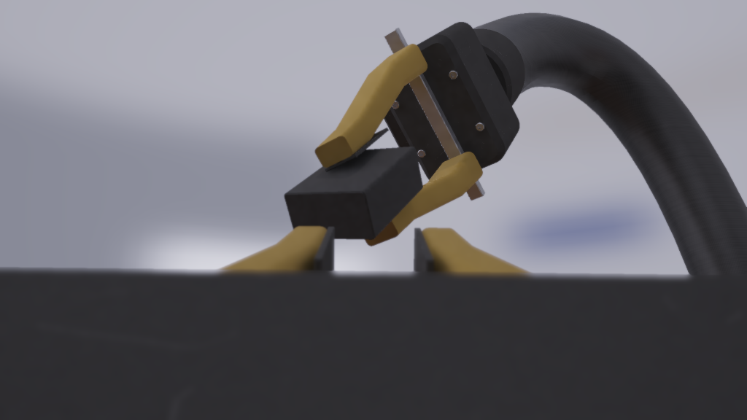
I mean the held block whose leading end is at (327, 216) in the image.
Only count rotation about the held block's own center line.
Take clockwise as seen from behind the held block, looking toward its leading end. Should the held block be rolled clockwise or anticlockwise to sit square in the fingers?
clockwise

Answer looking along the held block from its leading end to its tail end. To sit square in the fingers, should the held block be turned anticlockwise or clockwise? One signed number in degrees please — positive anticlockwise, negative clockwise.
18.9
